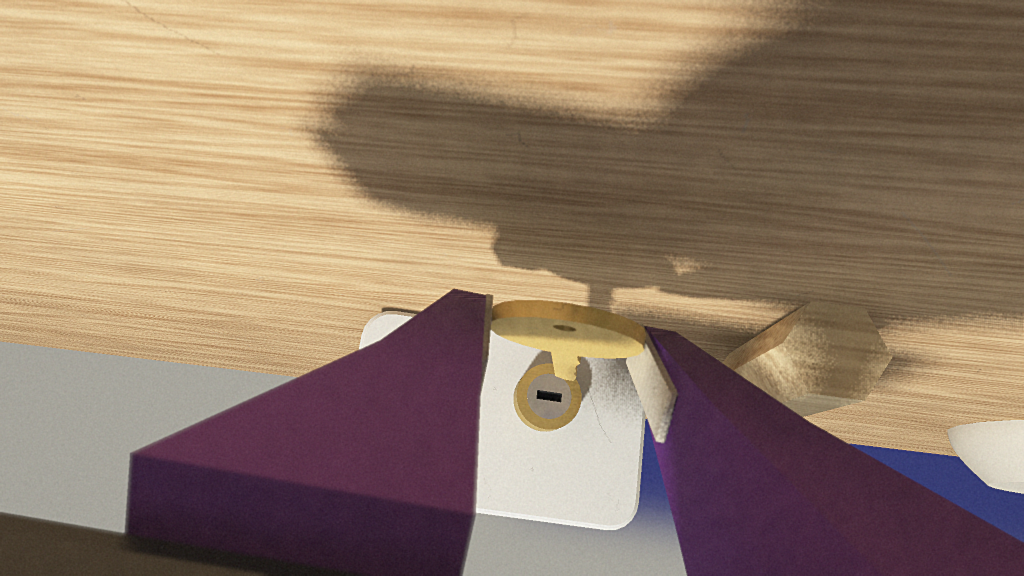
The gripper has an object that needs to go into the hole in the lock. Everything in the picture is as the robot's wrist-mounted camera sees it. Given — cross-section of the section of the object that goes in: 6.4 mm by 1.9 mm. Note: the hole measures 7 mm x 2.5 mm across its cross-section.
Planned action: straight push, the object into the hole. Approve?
No. Swing the object's back end 11 degrees right, pivoting on its tip. Turn it 2 degrees counterclockwise, as seen from its back end. Move the object 1.2 mm down in the image. Then push it straight in.
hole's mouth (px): [549, 396]
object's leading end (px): [569, 376]
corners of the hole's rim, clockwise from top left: [537, 389], [562, 393], [561, 402], [536, 398]
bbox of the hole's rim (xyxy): [536, 389, 562, 402]
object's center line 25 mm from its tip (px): [568, 355]
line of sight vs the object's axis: 10 degrees
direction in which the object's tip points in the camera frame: [0.08, 0.30, 0.95]
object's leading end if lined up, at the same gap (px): [569, 381]
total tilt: 11 degrees
